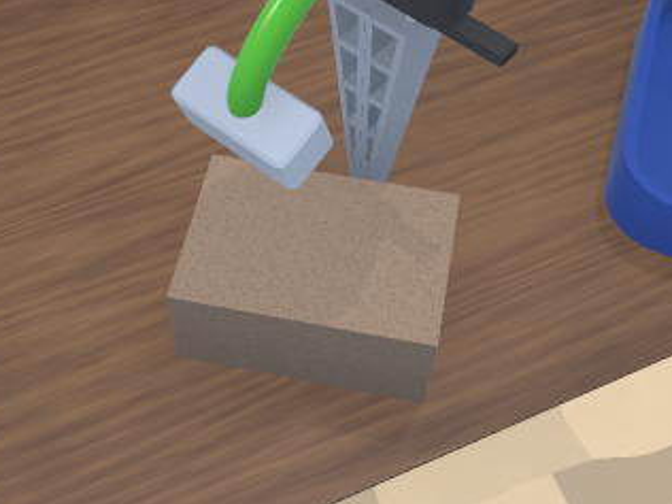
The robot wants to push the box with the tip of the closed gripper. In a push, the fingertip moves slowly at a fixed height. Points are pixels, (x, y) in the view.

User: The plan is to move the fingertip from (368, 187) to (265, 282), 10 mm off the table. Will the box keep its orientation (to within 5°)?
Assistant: No.
